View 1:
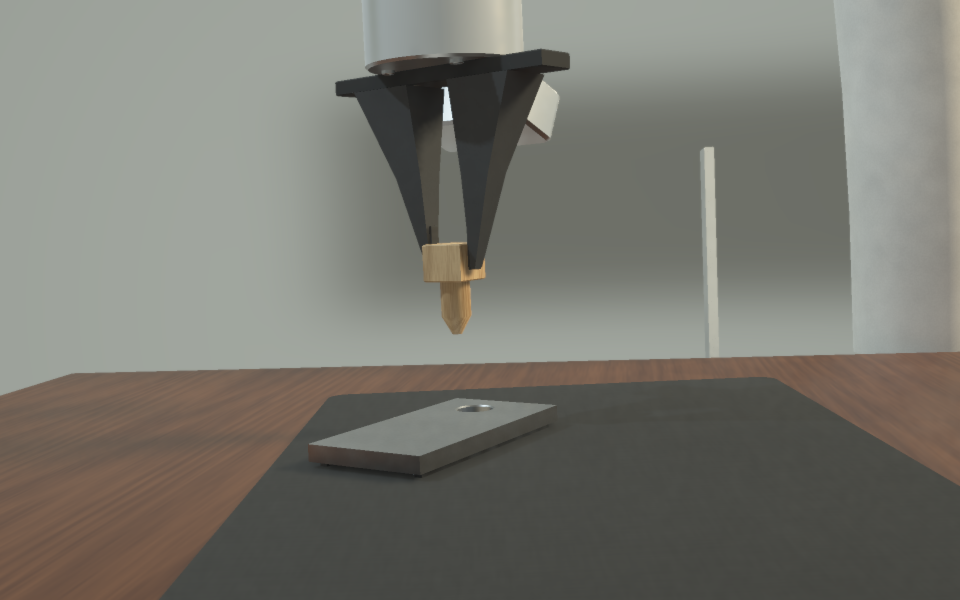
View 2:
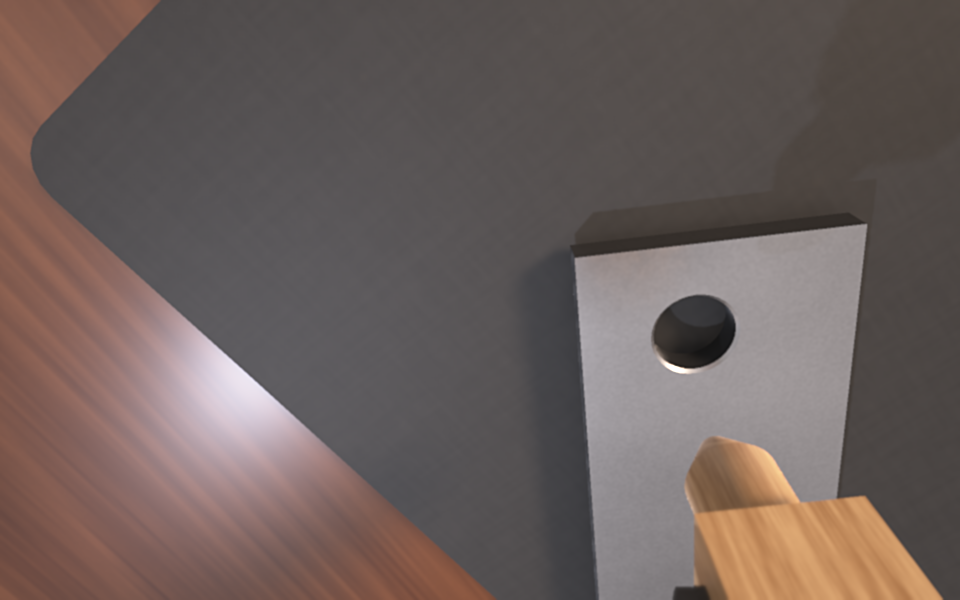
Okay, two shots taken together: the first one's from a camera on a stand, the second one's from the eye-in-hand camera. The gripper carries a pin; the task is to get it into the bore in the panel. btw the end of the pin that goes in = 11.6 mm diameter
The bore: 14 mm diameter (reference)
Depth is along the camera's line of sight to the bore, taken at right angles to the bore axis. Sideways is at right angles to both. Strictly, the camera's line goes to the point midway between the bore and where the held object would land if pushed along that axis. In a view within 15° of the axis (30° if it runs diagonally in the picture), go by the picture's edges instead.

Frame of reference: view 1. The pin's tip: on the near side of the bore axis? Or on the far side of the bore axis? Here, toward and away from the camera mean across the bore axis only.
far side

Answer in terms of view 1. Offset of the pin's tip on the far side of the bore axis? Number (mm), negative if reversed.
2.3
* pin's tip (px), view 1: [457, 333]
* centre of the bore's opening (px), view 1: [474, 408]
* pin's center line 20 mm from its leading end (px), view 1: [454, 282]
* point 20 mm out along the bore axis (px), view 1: [472, 357]
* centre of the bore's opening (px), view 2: [695, 334]
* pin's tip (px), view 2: [713, 447]
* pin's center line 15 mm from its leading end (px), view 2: [754, 527]
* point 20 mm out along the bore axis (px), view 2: [735, 398]
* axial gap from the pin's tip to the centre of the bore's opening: 29.0 mm
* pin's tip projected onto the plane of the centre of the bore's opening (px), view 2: [661, 344]
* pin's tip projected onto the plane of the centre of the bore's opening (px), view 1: [460, 407]
